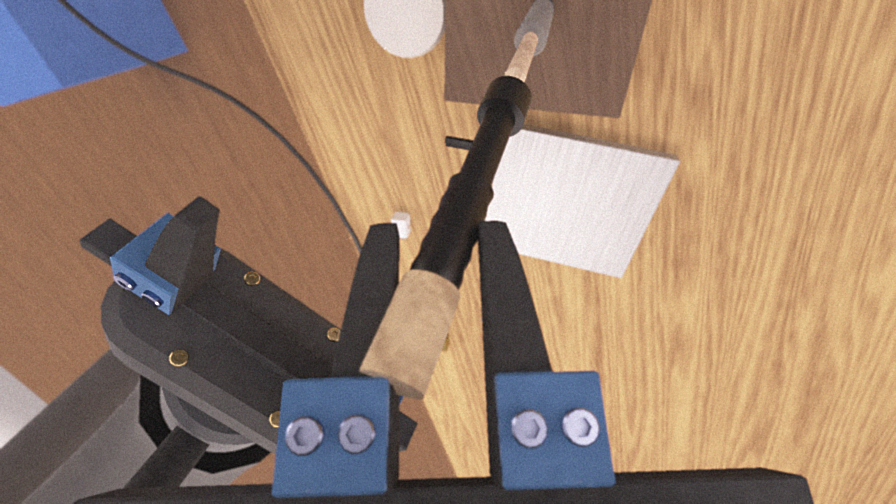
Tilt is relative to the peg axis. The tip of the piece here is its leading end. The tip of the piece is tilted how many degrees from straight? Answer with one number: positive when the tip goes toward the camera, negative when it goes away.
+21°

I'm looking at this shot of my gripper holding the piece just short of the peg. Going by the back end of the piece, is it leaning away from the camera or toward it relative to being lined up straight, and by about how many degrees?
Away from the camera, 21°

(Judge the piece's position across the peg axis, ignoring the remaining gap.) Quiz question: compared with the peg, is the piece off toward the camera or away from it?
Away from it
